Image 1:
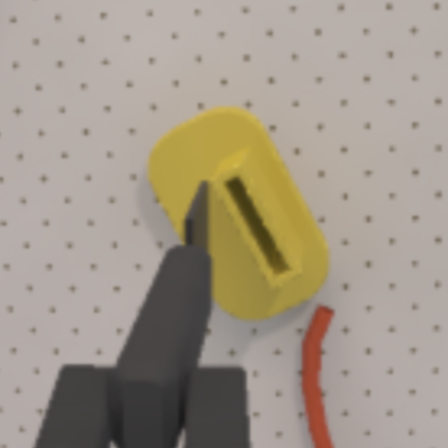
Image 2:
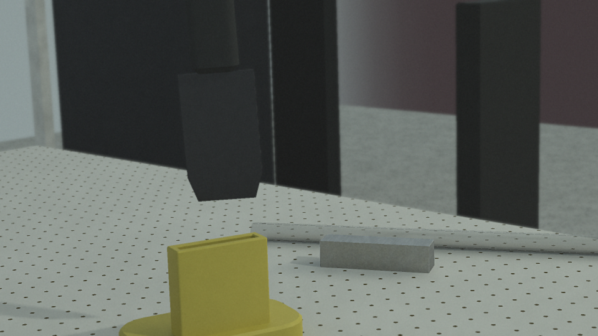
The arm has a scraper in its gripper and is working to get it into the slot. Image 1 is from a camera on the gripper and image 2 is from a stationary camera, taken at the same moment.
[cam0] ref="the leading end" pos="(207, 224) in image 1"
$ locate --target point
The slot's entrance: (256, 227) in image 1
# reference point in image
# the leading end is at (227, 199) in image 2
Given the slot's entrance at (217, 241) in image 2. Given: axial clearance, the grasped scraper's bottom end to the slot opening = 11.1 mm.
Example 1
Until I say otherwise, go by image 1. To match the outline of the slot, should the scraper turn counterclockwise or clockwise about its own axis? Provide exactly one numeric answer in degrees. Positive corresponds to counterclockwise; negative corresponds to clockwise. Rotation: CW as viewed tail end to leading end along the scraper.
29

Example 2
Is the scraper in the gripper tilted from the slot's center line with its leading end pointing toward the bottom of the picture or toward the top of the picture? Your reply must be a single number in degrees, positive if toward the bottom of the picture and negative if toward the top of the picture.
-2

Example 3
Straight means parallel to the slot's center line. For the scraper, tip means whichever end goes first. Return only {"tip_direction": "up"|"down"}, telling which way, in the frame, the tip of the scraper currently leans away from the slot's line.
{"tip_direction": "up"}

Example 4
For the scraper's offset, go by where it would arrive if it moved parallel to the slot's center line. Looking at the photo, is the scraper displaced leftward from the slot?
Yes

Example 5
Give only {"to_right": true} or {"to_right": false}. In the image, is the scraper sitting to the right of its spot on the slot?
{"to_right": false}

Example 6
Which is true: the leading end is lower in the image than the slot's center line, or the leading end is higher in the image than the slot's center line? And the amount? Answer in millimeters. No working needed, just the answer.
Higher, 2.8 mm

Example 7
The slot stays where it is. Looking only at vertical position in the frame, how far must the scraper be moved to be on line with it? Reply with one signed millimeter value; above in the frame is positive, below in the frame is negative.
-2.8 mm
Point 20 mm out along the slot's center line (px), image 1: (252, 247)
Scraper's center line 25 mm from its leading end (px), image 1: (197, 256)
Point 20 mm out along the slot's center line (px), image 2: (214, 178)
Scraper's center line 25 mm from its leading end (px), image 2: (220, 122)
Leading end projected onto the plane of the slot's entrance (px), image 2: (228, 232)
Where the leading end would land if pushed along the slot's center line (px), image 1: (212, 214)
